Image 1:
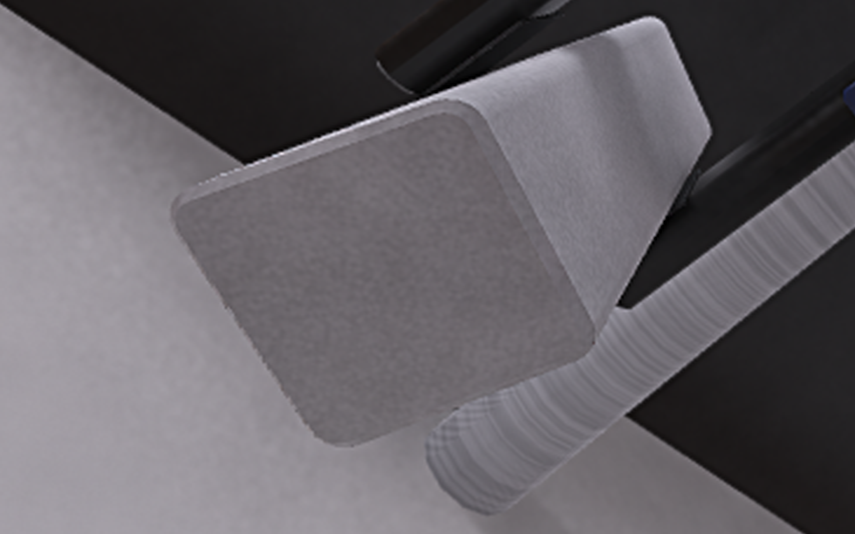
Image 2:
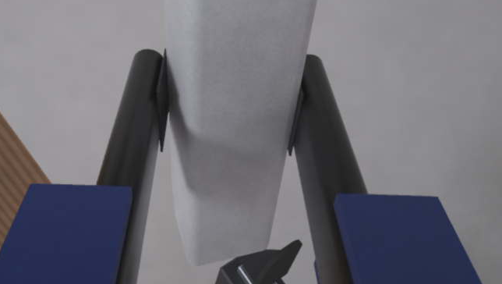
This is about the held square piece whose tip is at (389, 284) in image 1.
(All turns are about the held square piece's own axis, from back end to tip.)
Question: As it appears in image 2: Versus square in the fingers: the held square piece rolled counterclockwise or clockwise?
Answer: counterclockwise

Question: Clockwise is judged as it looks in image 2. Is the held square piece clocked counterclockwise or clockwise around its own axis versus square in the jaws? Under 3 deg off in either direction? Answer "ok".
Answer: counterclockwise

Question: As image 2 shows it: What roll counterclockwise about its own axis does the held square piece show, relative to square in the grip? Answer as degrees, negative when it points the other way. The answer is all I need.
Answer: 17
